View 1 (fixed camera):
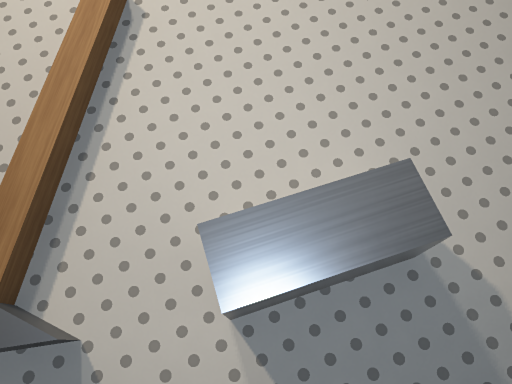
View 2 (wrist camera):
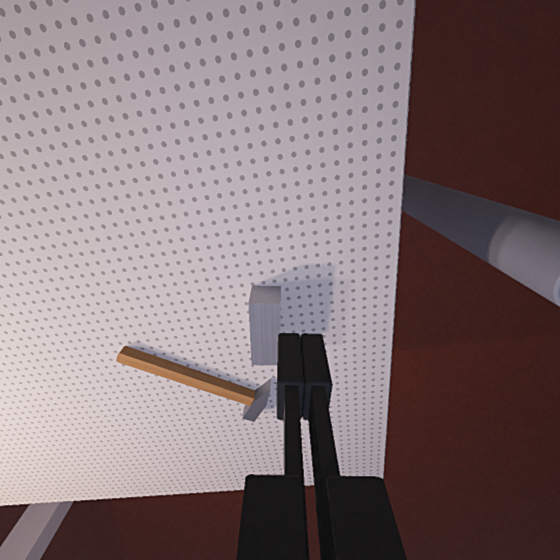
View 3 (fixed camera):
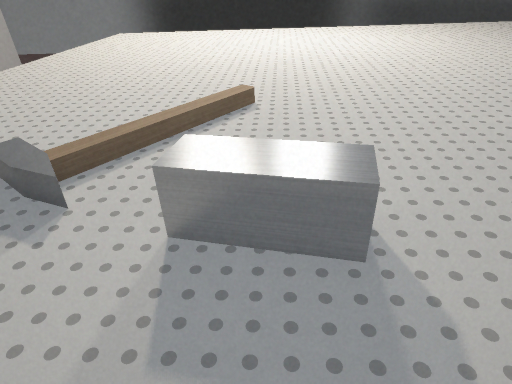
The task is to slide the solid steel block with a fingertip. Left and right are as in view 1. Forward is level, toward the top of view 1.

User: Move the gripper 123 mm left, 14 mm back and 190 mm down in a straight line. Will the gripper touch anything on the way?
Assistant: Yes.
